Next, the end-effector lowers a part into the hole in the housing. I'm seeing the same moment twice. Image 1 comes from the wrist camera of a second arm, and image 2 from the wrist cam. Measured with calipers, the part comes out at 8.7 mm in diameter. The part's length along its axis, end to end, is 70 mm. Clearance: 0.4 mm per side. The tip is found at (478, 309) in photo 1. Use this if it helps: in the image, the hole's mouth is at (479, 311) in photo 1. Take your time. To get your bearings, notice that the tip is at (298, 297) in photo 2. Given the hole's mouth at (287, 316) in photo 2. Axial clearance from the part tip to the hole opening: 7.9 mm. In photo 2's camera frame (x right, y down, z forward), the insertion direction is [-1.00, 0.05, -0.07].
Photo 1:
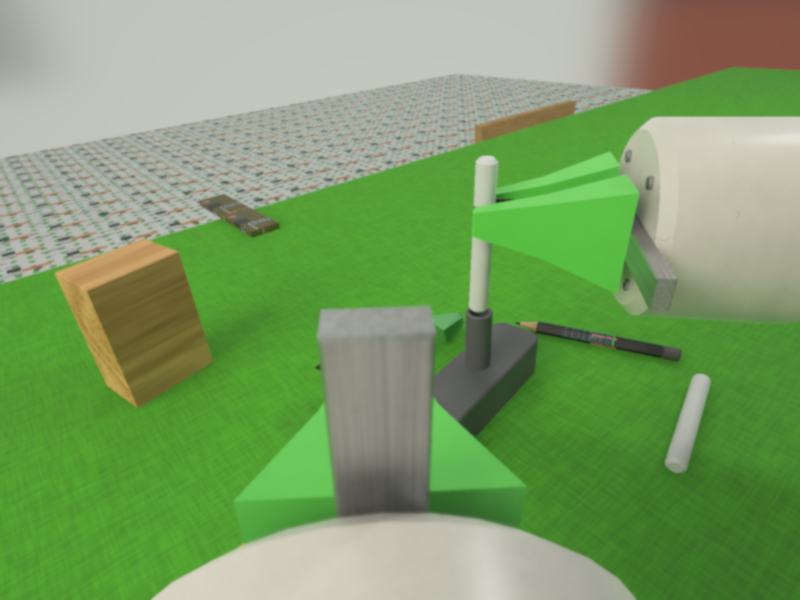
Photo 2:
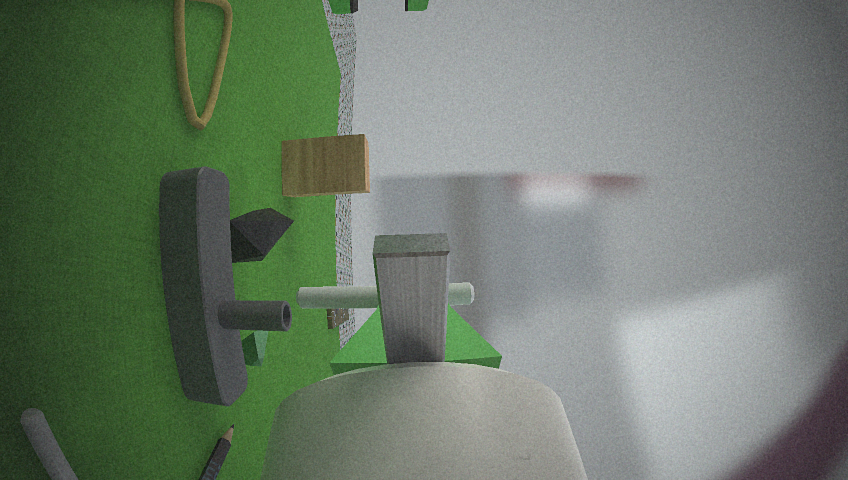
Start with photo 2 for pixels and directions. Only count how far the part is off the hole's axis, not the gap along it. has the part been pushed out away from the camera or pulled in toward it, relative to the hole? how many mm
pulled in toward the camera, 7.1 mm
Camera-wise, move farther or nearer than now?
Farther
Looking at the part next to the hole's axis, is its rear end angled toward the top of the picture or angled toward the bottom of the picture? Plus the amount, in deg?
1.1° down
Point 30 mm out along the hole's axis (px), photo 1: (480, 256)
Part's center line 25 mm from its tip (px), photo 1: (481, 261)
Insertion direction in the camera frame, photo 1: [0.06, 0.86, 0.52]
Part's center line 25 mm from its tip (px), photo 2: (358, 297)
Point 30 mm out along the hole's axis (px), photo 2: (354, 315)
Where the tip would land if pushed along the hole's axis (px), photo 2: (280, 297)
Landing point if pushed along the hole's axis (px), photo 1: (478, 323)
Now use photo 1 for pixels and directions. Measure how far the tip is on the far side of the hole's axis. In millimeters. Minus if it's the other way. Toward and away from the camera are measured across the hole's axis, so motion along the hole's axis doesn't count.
-10.6
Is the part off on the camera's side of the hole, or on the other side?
the camera's side
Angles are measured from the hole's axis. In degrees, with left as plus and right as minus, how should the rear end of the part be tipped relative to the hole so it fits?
+1.5°
